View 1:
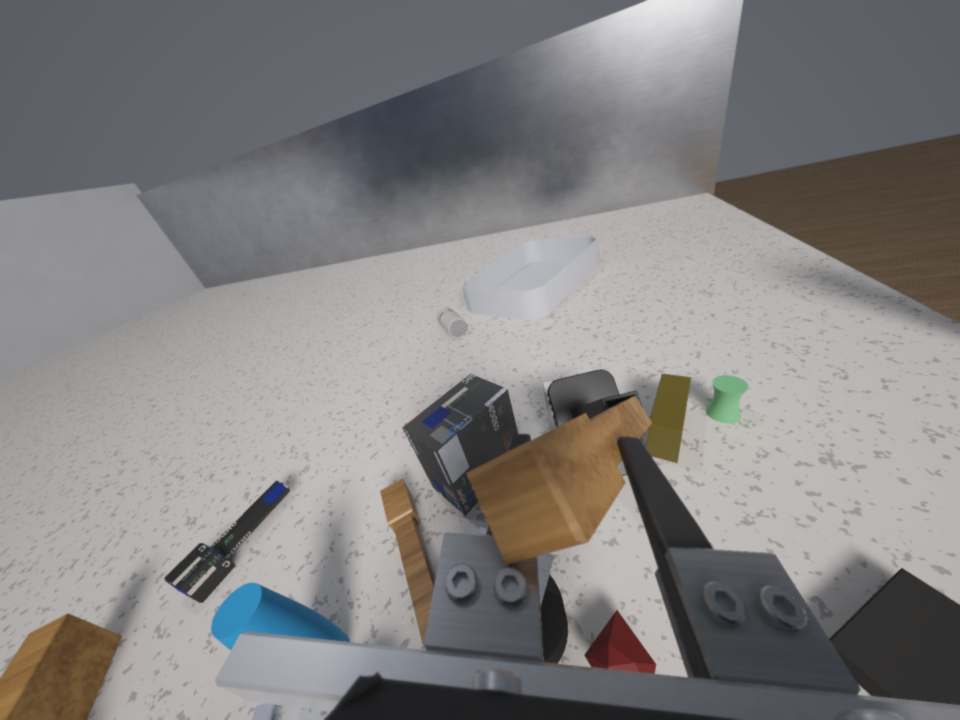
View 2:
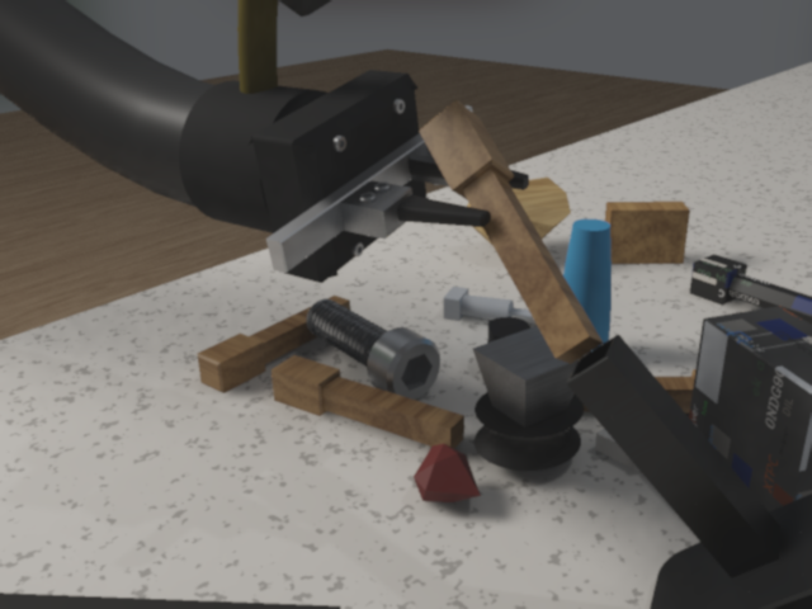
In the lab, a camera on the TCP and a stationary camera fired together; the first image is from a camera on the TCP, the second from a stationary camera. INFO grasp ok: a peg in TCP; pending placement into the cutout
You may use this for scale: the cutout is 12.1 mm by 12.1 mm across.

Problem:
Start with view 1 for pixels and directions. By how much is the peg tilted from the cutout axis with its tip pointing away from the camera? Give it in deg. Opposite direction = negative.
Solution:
32
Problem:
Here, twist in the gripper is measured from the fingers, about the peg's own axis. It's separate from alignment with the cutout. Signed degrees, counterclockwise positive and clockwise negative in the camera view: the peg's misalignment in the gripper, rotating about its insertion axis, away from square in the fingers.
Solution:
32°
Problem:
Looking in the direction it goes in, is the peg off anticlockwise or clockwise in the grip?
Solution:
anticlockwise
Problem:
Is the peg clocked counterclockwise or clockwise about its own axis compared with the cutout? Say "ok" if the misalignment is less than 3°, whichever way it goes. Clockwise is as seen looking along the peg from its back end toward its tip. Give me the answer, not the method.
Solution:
counterclockwise
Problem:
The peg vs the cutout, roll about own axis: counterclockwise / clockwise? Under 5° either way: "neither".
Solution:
counterclockwise
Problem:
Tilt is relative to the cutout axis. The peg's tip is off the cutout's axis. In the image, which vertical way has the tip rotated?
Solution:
Up
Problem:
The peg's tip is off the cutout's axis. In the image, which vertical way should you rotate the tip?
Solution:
Down
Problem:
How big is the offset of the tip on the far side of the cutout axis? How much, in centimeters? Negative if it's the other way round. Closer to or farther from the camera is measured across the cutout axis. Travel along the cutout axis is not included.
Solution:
0.0
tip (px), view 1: [629, 415]
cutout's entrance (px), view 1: [625, 412]
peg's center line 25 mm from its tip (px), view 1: [614, 427]
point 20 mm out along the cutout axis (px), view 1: [644, 409]
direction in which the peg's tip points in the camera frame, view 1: [0.58, -0.02, 0.81]
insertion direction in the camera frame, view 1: [0.10, 0.22, 0.97]
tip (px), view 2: [579, 350]
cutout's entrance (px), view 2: [592, 357]
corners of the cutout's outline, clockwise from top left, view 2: [580, 358], [613, 338], [604, 356], [571, 377]
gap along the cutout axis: 0.4 cm
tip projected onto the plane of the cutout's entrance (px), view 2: [588, 360]
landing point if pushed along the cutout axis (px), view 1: [626, 415]
